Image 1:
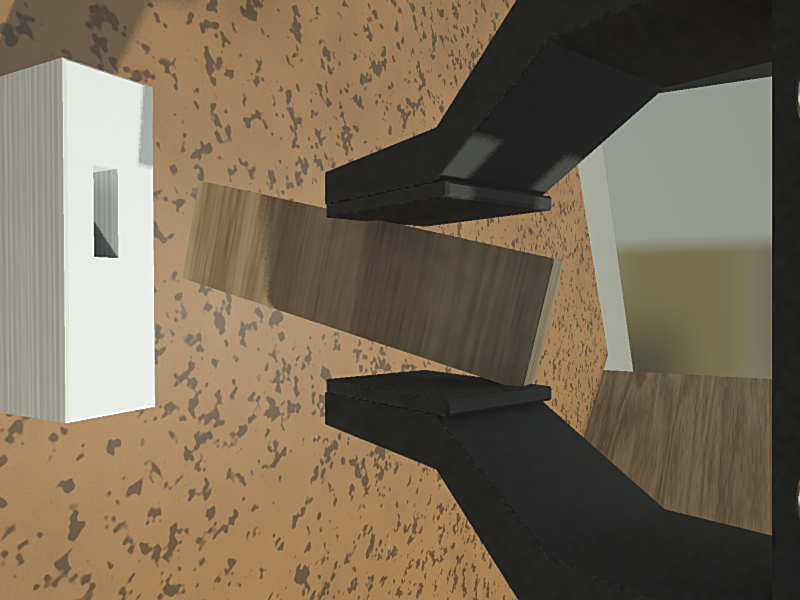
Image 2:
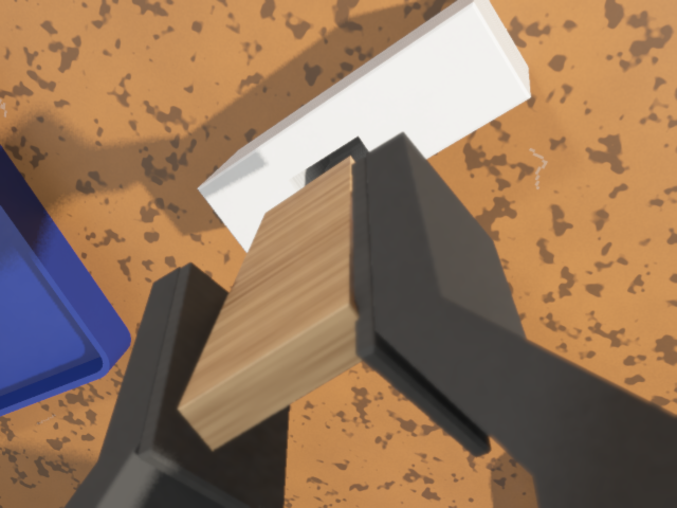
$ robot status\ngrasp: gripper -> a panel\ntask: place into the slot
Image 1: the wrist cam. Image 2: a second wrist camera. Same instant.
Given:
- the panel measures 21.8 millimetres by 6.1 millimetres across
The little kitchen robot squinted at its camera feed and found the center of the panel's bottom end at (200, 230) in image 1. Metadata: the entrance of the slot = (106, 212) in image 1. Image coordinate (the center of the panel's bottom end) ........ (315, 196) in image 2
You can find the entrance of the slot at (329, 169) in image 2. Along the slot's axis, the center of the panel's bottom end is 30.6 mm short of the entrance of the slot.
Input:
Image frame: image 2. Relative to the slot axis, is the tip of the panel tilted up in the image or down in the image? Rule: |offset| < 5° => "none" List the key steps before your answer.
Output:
Tip at (315, 196)
50 mm back along its center line: (298, 278)
If it were straight, that would be at (234, 318)
The difference has a component of 42.5 px up in the image
At about 5.93 px/mm, that's 42.5 / 5.93 = 7.2 mm
Its back end leans asin(7.2 / 50) = 8° that way, so its tip points down in the image
Answer: down

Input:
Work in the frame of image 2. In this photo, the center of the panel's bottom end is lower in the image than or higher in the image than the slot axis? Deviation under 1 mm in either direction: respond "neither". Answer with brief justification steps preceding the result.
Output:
Tip at (315, 196), slot at (329, 169)
Gap along the axis ≈ 30.6 mm
Pushed straight in, it lands at (345, 151)
Its miss has a component of 19.1 px up in the image
Scale that way ≈ 3.83 px/mm
Offset = 19.1 / 3.83 = 5.0 mm
Answer: higher

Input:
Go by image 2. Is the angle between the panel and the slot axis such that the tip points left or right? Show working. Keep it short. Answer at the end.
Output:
Tip at (315, 196)
50 mm back along its center line: (298, 278)
If it were straight, that would be at (234, 318)
The difference has a component of 63.4 px right
At about 6.57 px/mm, that's 63.4 / 6.57 = 9.6 mm
Its back end leans asin(9.6 / 50) = 11° that way, so its tip points left
Answer: left

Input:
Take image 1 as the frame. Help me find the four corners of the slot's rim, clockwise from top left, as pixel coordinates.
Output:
(93, 164), (117, 168), (118, 258), (93, 257)

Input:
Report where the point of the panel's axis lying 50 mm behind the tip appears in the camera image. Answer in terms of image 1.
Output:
(387, 281)

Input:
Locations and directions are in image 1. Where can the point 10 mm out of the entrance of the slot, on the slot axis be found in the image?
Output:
(132, 209)

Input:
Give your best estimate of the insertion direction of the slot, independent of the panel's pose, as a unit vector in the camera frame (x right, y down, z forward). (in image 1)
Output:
[-0.87, 0.00, 0.50]

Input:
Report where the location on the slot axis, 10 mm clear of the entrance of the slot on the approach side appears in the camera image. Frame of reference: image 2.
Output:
(320, 183)

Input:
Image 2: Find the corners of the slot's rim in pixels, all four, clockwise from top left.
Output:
(288, 180), (358, 135), (373, 157), (303, 200)

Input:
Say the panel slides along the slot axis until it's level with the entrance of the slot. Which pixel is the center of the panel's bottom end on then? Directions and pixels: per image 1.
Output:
(112, 237)
